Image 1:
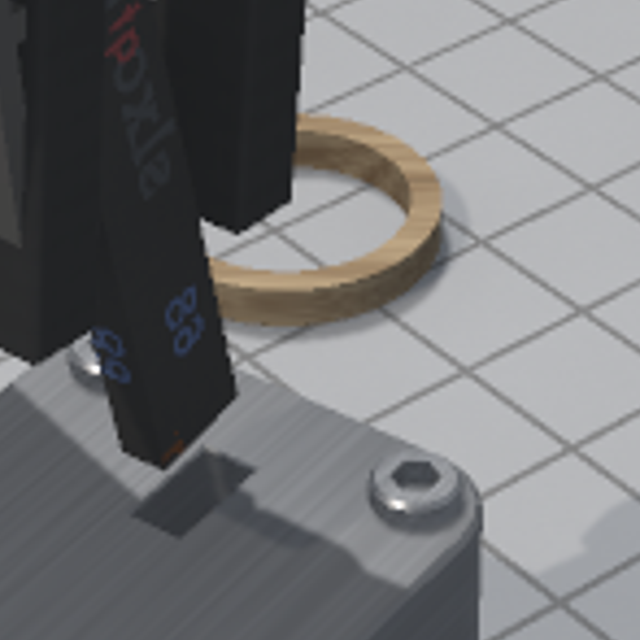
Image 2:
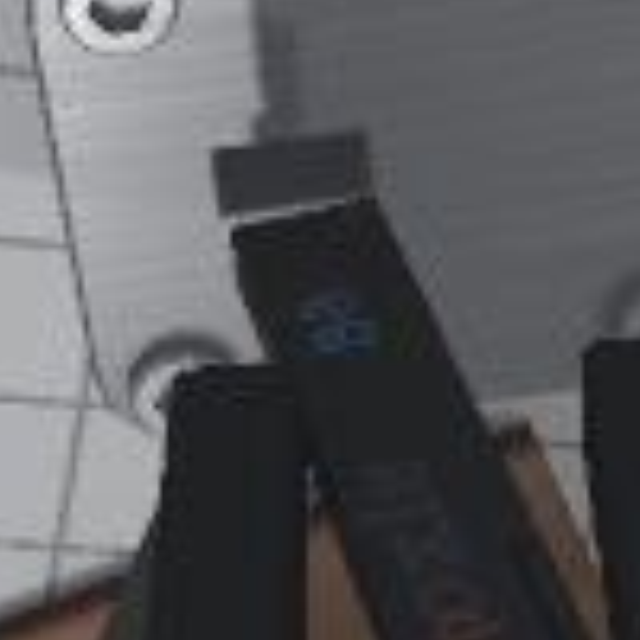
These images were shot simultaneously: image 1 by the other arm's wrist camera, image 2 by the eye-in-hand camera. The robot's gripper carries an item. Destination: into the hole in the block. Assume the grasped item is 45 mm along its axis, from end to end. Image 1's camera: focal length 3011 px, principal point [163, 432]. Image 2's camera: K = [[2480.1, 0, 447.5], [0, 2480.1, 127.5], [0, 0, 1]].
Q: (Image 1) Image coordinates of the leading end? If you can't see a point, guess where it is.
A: [180, 424]

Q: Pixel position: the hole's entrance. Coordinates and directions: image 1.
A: [192, 490]

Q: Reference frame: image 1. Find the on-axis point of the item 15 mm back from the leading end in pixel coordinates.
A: [143, 271]

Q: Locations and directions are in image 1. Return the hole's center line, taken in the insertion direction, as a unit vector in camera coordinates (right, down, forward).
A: [0.04, 0.77, 0.63]

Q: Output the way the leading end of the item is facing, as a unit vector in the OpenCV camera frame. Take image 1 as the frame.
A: [0.17, 0.70, 0.69]

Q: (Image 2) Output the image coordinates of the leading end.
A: [305, 239]

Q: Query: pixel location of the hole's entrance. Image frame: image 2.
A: [293, 173]

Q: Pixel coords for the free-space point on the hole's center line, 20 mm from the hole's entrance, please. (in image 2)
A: [325, 372]

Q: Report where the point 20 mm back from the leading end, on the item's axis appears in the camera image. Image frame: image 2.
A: [400, 456]

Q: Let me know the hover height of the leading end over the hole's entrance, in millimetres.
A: 6.1

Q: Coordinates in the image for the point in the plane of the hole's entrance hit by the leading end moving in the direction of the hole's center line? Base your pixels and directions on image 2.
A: [296, 184]

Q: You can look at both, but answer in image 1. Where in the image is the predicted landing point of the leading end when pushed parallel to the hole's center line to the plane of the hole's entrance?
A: [183, 487]

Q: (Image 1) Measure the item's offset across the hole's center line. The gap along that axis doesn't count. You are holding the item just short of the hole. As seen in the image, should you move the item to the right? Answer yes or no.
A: Yes

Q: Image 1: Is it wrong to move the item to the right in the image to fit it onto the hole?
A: No

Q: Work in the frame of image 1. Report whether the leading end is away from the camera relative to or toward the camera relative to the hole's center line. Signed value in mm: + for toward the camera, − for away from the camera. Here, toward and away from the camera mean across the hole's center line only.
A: -0.4

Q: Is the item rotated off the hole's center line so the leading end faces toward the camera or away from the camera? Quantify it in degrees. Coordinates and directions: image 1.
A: 5 degrees away

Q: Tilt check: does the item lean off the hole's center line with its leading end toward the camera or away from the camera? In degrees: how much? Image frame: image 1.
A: 5 degrees away
